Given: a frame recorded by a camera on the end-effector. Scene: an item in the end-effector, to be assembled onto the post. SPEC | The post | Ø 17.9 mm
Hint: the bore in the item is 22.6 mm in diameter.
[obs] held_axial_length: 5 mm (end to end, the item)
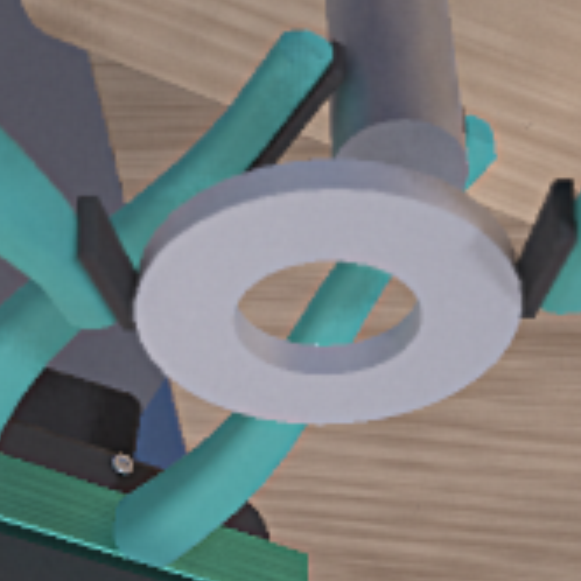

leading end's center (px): [326, 291]
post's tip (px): [399, 174]
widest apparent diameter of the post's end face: 138 px
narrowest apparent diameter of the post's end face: 105 px
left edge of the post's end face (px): [331, 179]
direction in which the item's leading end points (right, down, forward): [0.00, -0.86, 0.51]
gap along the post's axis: 20.1 mm
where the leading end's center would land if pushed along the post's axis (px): [323, 179]

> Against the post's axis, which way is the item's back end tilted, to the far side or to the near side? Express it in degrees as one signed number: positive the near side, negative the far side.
-6

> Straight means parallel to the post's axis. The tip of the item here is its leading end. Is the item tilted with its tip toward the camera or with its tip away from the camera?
It's tilted 6° with its tip toward the camera.
